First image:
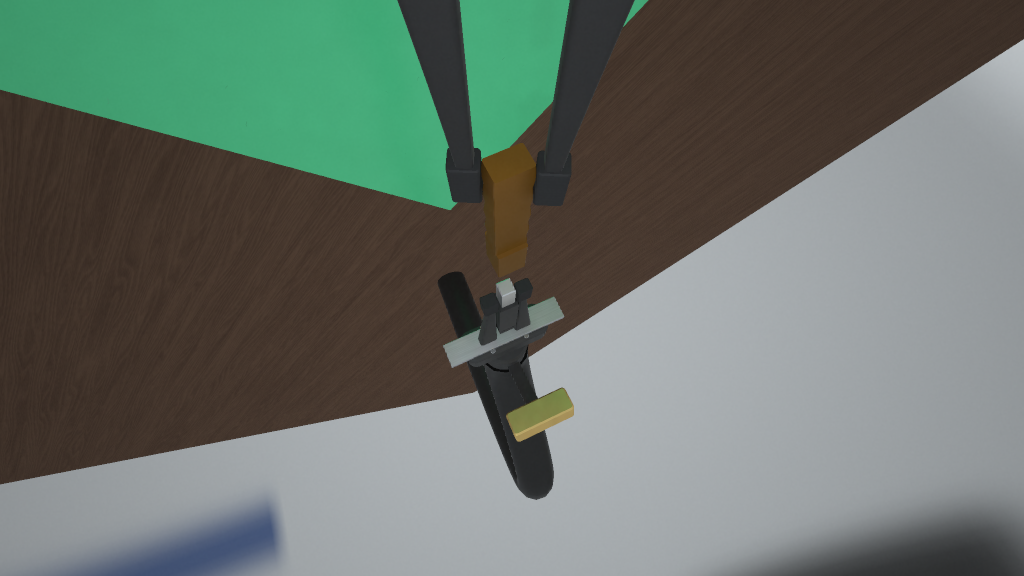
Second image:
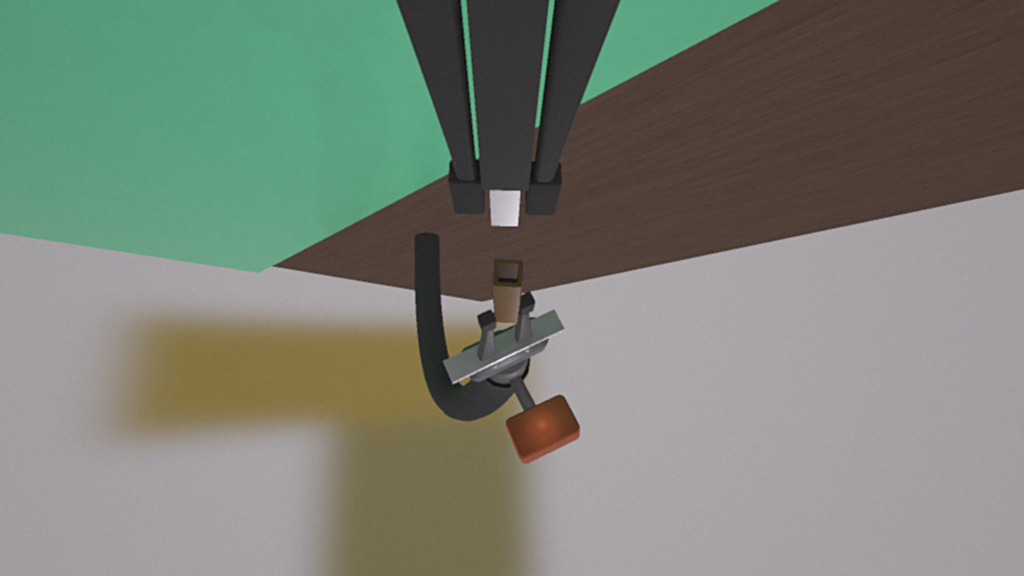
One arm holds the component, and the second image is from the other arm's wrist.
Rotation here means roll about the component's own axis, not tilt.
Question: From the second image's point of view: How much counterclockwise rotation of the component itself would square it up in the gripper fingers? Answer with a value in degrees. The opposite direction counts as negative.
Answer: 28
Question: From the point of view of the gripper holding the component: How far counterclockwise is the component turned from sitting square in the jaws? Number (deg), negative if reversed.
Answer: 28
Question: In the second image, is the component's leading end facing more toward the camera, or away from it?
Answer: toward
